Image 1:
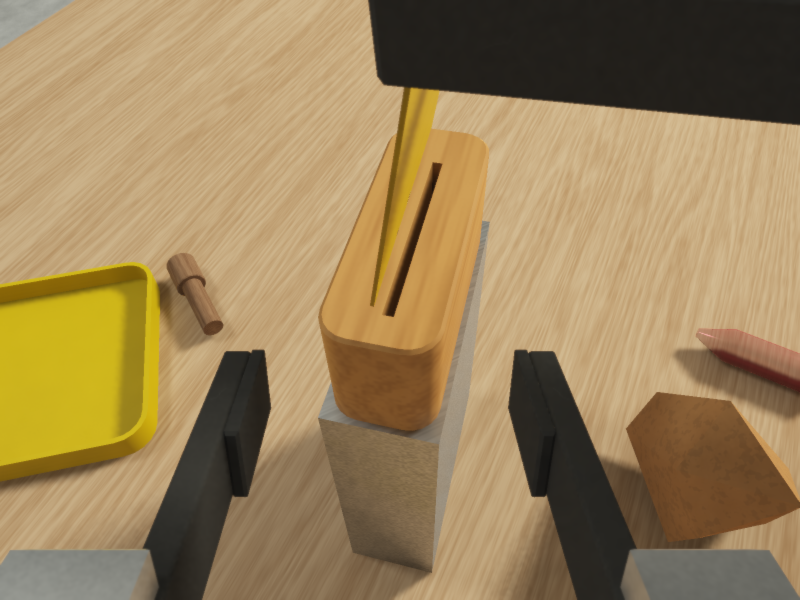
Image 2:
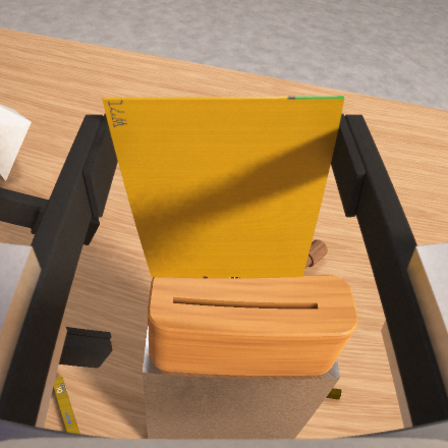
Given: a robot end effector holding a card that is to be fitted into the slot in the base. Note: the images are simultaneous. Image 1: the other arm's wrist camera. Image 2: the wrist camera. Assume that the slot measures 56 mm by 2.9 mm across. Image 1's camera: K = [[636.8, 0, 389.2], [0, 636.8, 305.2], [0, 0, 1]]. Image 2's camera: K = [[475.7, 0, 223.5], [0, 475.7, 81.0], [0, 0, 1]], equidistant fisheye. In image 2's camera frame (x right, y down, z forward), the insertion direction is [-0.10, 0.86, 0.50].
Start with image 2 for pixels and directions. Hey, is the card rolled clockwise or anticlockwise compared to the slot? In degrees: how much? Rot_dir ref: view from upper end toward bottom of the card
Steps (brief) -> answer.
Across its bottom, its midline runs from (155, 276) to (298, 276)
Matched to the slot, that would run from (155, 276) to (298, 276)
So it's rolled about 0°
Final answer: 0 degrees

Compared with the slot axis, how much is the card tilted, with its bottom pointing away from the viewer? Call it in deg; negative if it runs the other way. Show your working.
Bottom at (226, 277)
50 mm back along its center line: (225, 195)
If it were straight, that would be at (245, 173)
The difference has a component of 22.8 px toward the viewer
At about 2.38 px/mm, that's 22.8 / 2.38 = 9.6 mm
Its upper end leans asin(9.6 / 50) = 11° that way, so its bottom points away from the viewer
Final answer: +11

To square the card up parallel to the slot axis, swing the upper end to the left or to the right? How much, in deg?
5 degrees right
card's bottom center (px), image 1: (403, 208)
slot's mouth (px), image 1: (415, 231)
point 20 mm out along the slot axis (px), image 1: (414, 170)
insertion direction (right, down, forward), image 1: [0.04, 0.62, 0.78]
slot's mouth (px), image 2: (246, 304)
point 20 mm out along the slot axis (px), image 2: (254, 274)
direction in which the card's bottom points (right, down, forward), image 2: [0.01, 0.77, 0.64]
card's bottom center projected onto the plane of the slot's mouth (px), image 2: (222, 302)
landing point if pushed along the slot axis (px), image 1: (404, 257)

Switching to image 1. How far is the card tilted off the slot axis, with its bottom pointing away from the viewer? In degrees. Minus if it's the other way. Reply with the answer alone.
+9

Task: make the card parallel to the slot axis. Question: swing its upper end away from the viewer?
yes

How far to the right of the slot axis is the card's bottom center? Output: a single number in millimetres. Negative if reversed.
-2.7

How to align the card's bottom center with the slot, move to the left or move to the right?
right
